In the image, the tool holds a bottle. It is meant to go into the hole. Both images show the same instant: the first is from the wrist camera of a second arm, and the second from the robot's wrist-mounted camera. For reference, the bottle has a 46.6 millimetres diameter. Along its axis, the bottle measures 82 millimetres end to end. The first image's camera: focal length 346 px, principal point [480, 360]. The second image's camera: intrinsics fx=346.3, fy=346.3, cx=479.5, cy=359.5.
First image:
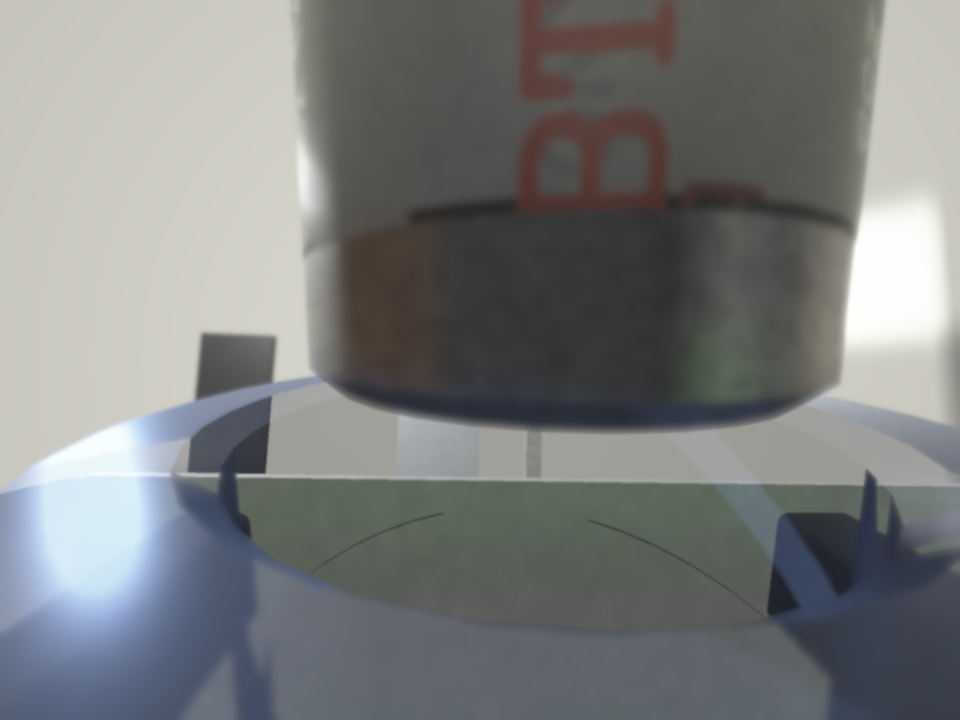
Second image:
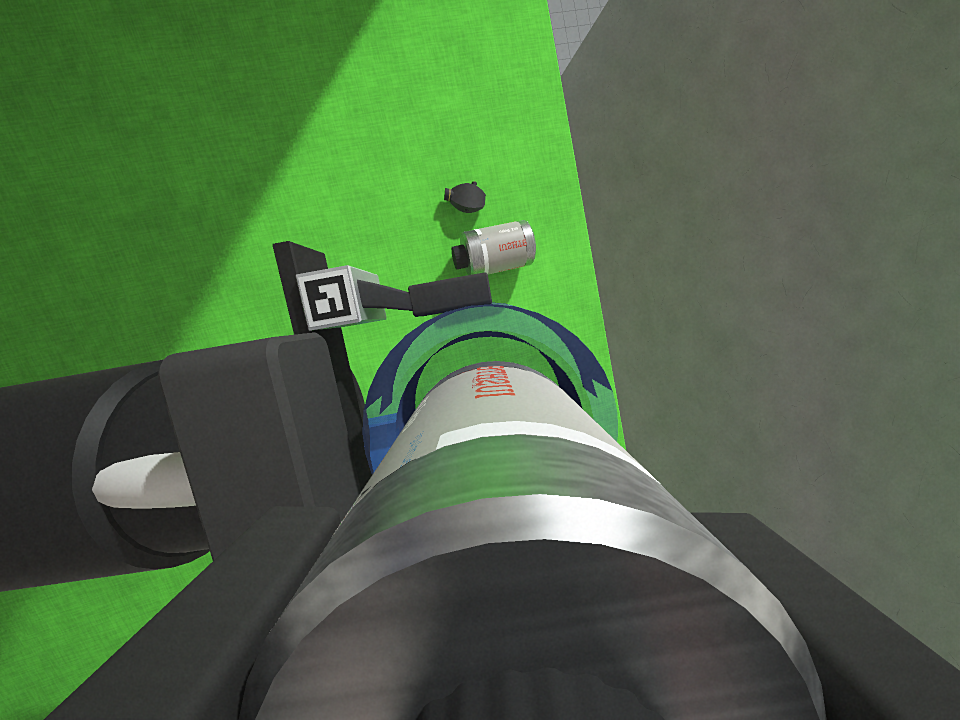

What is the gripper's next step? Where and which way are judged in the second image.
It's lined up and straight, so guide it straight in.

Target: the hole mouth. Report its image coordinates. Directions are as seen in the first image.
[521, 399]

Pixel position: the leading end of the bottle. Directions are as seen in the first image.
[540, 373]

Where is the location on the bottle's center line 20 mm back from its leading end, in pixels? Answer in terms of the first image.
[544, 186]

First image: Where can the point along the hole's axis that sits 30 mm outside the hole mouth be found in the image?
[525, 109]

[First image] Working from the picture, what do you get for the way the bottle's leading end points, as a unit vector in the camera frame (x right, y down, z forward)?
[0.00, 0.99, 0.11]

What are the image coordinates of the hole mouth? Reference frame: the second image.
[490, 433]

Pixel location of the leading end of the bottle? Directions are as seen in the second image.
[495, 444]

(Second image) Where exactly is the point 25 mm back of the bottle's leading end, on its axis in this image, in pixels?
[500, 491]

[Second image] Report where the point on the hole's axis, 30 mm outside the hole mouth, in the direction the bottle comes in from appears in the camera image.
[494, 487]

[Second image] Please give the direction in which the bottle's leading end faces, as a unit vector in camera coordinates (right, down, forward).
[0.00, -0.14, 0.99]

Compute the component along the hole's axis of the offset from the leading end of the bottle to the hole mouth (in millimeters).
2.8

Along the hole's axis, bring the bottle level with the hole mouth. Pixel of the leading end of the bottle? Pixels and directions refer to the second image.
[494, 440]

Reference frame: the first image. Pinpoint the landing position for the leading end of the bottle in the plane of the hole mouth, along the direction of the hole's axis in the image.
[540, 397]
